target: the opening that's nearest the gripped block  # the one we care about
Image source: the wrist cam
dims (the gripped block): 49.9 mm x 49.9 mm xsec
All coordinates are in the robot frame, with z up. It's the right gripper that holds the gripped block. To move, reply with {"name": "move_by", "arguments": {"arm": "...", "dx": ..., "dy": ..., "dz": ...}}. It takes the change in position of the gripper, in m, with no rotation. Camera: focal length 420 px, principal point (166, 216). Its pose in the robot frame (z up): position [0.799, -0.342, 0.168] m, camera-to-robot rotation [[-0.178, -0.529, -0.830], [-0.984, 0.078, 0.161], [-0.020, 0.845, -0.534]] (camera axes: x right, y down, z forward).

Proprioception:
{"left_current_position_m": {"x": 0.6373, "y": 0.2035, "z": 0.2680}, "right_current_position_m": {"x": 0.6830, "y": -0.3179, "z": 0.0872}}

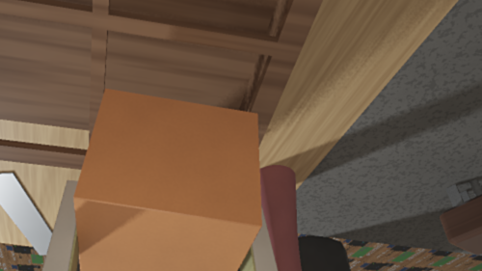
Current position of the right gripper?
{"x": 0.6830, "y": -0.3179, "z": 0.0872}
